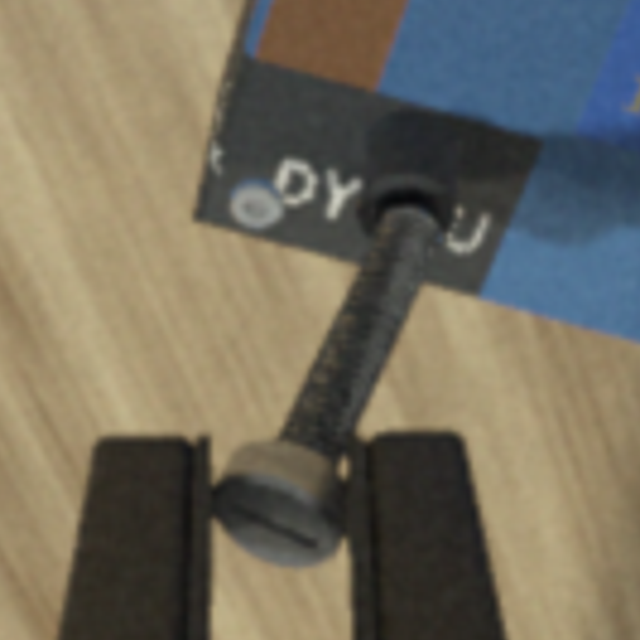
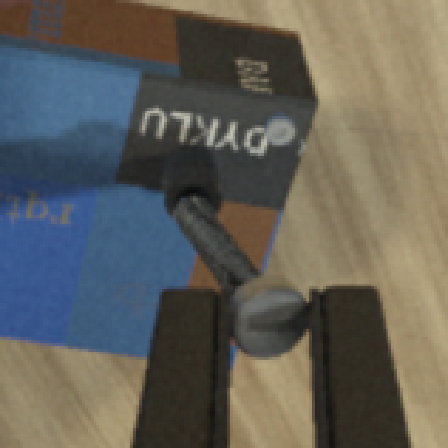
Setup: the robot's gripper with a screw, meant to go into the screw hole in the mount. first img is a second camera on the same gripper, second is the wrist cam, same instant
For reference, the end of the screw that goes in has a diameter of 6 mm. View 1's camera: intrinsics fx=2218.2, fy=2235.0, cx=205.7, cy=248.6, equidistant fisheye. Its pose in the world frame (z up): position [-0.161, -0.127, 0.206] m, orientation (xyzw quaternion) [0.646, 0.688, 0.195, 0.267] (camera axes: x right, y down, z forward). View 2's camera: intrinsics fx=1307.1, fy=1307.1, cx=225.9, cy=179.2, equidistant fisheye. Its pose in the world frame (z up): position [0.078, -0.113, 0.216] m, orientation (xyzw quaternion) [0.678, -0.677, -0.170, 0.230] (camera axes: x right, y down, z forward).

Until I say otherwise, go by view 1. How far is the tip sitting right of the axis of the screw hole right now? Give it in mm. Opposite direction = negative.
0.6
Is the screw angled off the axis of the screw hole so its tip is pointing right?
Yes
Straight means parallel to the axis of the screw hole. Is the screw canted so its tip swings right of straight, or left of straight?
Right
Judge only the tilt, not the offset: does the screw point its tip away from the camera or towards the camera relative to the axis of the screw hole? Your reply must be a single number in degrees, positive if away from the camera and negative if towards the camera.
-7.1
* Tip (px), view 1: (412, 230)
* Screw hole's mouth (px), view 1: (406, 214)
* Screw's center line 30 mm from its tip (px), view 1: (298, 472)
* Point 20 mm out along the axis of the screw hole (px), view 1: (395, 357)
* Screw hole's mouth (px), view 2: (193, 202)
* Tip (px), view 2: (190, 212)
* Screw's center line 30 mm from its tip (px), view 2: (258, 305)
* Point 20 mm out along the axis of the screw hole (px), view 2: (201, 278)
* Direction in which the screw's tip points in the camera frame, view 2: [-0.34, -0.41, 0.85]
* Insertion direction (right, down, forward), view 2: [-0.08, -0.54, 0.84]
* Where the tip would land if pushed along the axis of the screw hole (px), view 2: (189, 203)
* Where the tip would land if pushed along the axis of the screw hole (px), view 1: (413, 214)
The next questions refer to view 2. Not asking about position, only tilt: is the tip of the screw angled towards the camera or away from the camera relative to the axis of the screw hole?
Away
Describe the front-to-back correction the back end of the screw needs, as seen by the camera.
Leaning away from the camera
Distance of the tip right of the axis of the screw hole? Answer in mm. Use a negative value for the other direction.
-0.6
